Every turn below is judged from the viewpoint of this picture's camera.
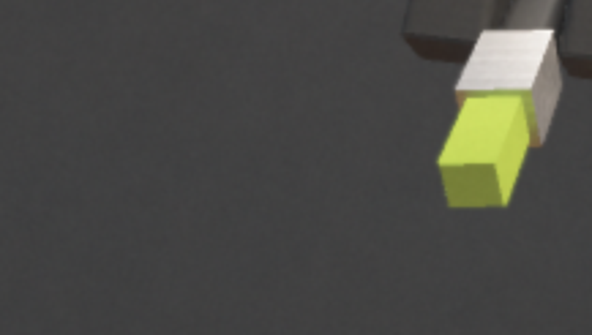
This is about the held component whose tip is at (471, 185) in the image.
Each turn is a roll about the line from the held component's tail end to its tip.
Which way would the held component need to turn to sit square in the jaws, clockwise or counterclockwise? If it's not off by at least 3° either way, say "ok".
Clockwise
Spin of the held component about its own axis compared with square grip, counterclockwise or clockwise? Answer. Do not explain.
Counterclockwise
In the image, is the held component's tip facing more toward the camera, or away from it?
Toward
